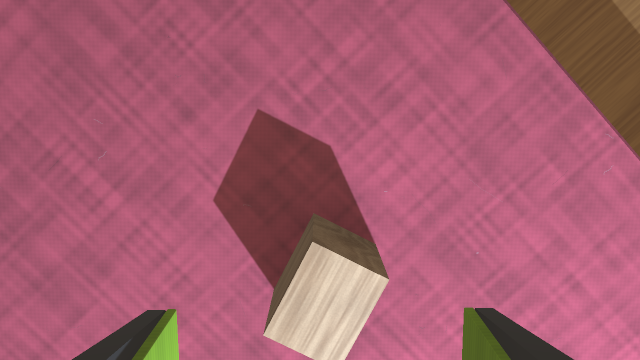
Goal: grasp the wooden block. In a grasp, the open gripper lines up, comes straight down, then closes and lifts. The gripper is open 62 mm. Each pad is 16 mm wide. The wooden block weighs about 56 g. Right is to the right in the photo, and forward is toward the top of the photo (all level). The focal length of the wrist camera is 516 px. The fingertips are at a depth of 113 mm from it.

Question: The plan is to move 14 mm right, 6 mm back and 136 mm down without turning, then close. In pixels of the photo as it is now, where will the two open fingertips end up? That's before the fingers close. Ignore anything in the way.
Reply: (283, 222) and (412, 221)

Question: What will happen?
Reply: It slips out as the fingers close.

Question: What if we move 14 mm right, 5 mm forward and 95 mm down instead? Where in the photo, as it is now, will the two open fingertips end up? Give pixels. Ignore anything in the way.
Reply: (278, 220) and (433, 219)

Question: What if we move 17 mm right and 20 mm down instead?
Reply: (265, 307) and (507, 305)

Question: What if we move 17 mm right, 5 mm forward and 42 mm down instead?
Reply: (272, 260) and (479, 259)
